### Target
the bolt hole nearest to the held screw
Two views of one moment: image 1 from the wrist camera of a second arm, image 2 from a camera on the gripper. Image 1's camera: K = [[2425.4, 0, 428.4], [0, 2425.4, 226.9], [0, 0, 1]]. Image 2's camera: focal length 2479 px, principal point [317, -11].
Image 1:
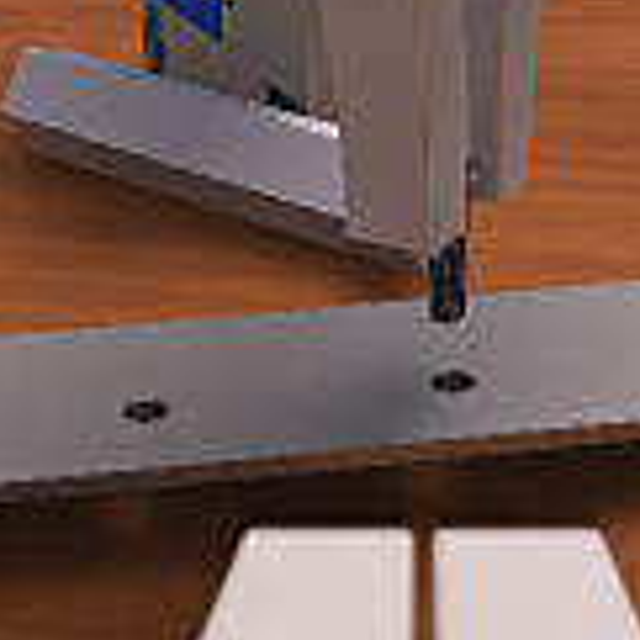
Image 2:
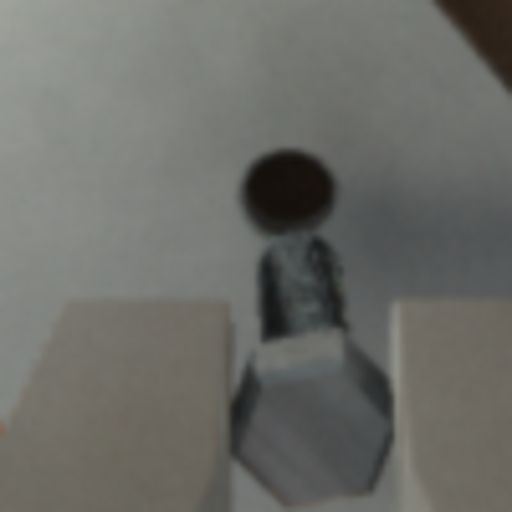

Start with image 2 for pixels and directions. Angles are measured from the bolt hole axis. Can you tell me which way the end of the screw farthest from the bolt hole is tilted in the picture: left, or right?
Right

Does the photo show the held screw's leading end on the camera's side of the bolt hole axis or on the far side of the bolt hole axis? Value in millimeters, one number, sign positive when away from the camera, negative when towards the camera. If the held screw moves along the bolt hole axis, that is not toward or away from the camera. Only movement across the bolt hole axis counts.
0.5

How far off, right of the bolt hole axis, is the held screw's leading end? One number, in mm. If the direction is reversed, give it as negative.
0.7

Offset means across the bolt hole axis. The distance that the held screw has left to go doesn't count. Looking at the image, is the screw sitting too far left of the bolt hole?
No
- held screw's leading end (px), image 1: [447, 315]
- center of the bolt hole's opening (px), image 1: [452, 380]
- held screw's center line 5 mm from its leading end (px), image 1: [447, 279]
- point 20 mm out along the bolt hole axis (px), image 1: [453, 234]
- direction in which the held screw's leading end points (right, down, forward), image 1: [0.00, 0.90, 0.45]
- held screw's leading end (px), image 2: [299, 268]
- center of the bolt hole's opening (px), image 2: [289, 196]
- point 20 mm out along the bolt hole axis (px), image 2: [286, 345]
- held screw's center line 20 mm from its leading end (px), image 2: [314, 432]
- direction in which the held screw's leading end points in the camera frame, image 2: [-0.05, -0.30, 0.95]
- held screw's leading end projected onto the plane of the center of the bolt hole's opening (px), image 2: [299, 204]
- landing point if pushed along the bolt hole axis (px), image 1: [446, 382]
